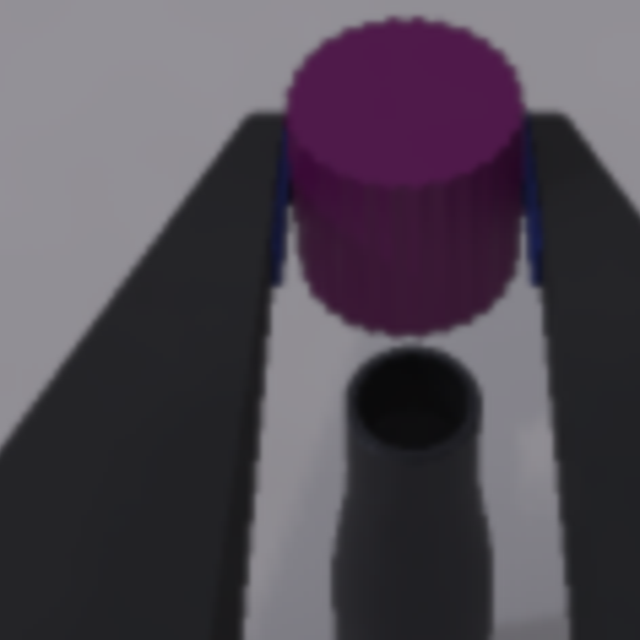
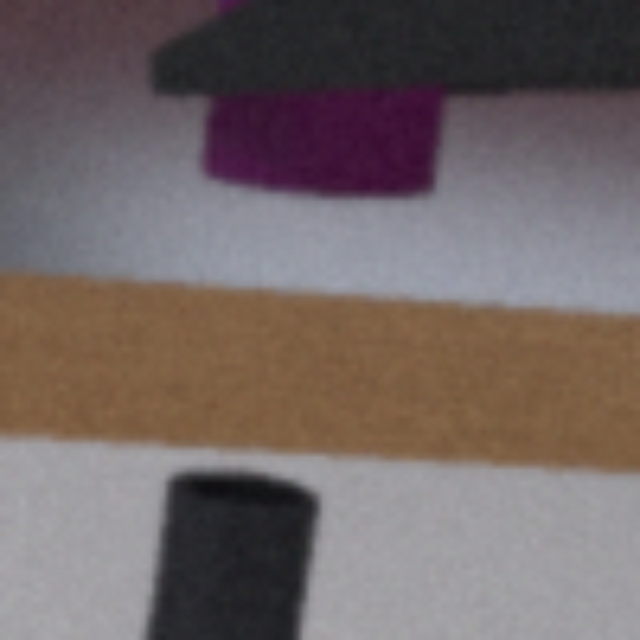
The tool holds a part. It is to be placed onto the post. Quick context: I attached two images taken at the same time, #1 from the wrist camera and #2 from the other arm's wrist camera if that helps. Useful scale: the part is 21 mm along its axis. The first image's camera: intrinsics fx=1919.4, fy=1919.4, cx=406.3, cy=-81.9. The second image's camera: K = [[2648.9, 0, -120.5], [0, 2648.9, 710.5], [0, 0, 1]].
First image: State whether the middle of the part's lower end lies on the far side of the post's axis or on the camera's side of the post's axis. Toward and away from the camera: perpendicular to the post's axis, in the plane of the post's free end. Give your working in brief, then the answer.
The first image: leading end at [409, 249], post at [412, 400]
The second image: leading end at [316, 181], post at [244, 488]
Let g be the gap along the axis, d the offset away from the first image's camera, and s the offset to the right in the first image
s ≈ -0.4 mm
In the first image it looks 14.7 mm out along the axis: 0.57 g + 0.82 d = 14.7
In the second image it looks 30.2 mm out along the axis: 0.97 g + 0.17 d + 0.18 s = 30.2
Solving: g = 32.0 mm, d = -4.3 mm
So: Camera's side
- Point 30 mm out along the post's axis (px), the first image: [413, 229]
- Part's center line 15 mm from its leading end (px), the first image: [405, 144]
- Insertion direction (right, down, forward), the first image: [0.00, 0.75, 0.66]
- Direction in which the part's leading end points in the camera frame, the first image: [0.02, 0.77, 0.64]
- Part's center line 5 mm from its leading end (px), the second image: [322, 128]
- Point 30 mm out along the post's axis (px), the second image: [287, 193]
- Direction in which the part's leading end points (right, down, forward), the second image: [-0.06, 0.94, 0.33]
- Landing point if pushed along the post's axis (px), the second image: [269, 499]
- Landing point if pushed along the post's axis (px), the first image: [409, 432]

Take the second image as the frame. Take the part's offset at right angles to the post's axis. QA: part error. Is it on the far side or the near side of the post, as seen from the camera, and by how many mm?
Near side, 3.1 mm

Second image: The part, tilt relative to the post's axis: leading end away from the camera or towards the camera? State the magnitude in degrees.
0°

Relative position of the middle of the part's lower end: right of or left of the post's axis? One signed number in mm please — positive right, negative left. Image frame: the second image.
2.7
